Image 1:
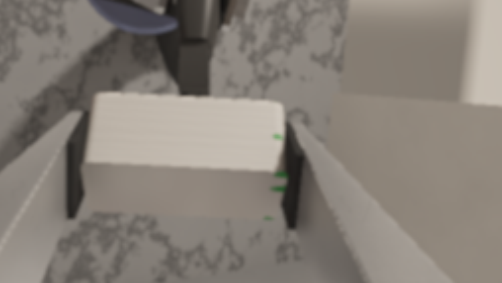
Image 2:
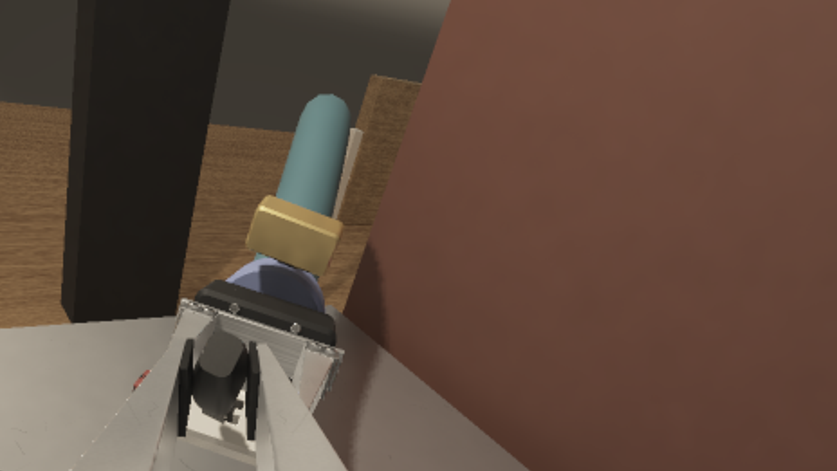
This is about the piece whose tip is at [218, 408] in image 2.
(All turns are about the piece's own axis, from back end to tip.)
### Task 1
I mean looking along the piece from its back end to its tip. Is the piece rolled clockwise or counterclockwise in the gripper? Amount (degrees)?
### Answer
23 degrees clockwise

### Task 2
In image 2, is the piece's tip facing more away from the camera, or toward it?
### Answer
Away

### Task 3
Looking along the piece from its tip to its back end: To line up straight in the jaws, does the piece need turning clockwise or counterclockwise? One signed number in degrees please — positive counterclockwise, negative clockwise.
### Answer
-23

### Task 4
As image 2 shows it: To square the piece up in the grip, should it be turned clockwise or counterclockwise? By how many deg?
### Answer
23 degrees counterclockwise

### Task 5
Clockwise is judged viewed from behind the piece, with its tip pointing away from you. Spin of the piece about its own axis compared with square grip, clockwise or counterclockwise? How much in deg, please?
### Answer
23 degrees clockwise
